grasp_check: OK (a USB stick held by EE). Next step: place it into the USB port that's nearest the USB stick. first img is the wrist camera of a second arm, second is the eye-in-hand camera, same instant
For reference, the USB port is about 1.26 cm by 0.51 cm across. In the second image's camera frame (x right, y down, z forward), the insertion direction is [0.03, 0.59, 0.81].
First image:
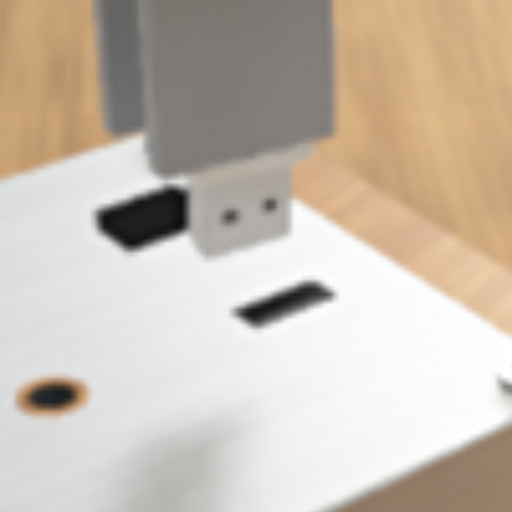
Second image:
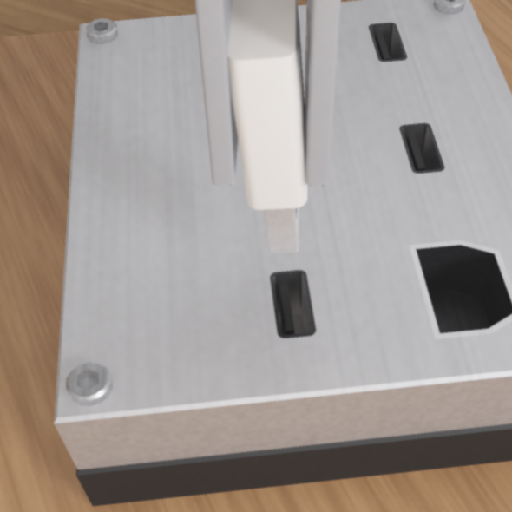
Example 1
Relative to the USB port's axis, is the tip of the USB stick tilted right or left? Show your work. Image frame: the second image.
Tip at [284, 225]
30 mm back along its center line: [267, 63]
If it were straight, that would be at [281, 64]
The difference has a component of 14.5 px left
At about 7.86 px/mm, that's 14.5 / 7.86 = 1.8 mm
Its tail end leans asin(1.8 / 30) = 3° that way, so its tip points right
=> Right
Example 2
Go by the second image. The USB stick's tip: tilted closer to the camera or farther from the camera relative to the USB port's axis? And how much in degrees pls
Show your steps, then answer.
If it were straight, the USB stick would be seen about 43° from end-on
It's seen about 43° from end-on
Its tail end leans 43 - 43 = 0°
=> 0 deg
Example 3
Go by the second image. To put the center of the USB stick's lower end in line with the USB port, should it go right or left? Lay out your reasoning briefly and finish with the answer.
Tip at [284, 225], USB port at [292, 303]
Gap along the axis ≈ 12.0 mm
Pushed straight in, it lands at [284, 272]
Its miss has a component of 7.2 px left
Scale that way ≈ 5.96 px/mm
Offset = 7.2 / 5.96 = 1.2 mm
=> Right
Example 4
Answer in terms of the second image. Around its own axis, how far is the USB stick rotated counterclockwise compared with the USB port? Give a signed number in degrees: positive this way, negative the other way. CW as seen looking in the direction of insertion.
-7
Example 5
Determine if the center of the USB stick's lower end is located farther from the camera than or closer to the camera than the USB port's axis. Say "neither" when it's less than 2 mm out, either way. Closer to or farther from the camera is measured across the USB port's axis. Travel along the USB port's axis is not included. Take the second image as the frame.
Farther
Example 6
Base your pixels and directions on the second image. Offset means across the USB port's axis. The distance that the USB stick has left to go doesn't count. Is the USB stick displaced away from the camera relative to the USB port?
Yes
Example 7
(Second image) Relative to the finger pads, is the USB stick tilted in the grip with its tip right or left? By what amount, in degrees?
Right, 4 deg
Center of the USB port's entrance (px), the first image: [285, 303]
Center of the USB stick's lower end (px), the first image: [242, 241]
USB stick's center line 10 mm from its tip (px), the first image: [240, 173]
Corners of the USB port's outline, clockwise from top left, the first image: [233, 311], [312, 279], [336, 295], [256, 327]
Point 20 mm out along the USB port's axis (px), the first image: [281, 167]
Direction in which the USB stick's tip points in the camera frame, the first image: [-0.10, 0.81, 0.57]
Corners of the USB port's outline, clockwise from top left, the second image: [273, 275], [302, 272], [312, 332], [281, 335]
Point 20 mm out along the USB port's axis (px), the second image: [292, 220]
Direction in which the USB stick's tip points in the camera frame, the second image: [0.09, 0.59, 0.80]
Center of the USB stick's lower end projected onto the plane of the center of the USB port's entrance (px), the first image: [245, 321]
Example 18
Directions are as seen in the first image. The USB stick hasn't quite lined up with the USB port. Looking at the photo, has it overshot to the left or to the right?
It has overshot to the left.
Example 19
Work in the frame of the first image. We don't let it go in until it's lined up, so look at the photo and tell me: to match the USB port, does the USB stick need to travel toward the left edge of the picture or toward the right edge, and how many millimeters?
Toward the right edge, 5.1 mm
